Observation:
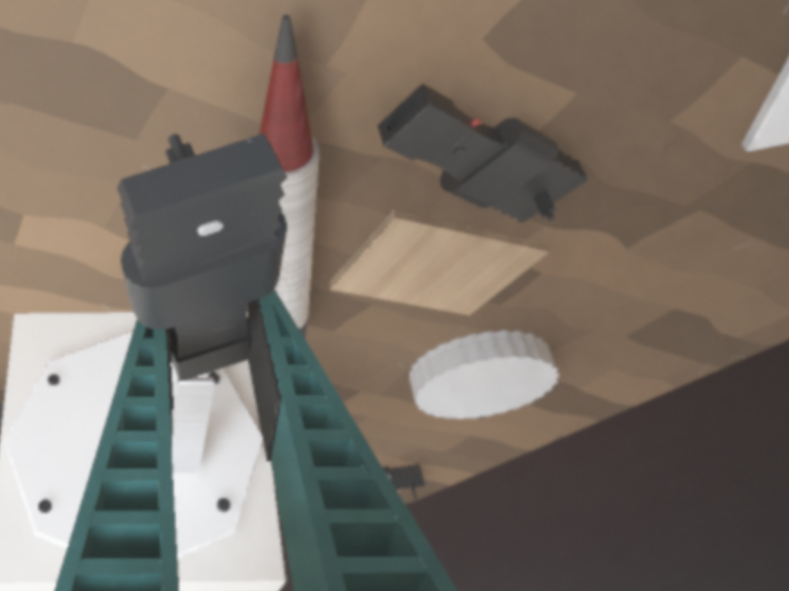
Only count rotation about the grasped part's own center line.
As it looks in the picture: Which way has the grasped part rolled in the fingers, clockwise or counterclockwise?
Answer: counterclockwise
